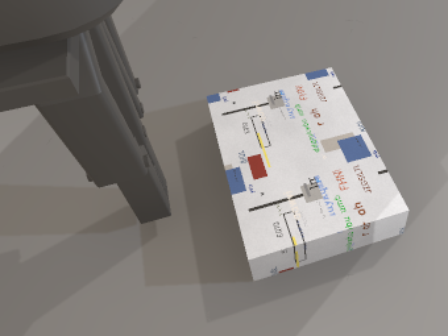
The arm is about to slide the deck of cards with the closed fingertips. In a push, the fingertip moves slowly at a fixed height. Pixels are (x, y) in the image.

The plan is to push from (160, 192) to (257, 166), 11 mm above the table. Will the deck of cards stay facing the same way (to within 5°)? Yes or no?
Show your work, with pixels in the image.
In the image, it goes mostly right.
The center of mass is at (297, 159).
The push's line passes through the center of mass.
Pushing right, through the center of mass, slides it with almost no turn.
Answer: Yes
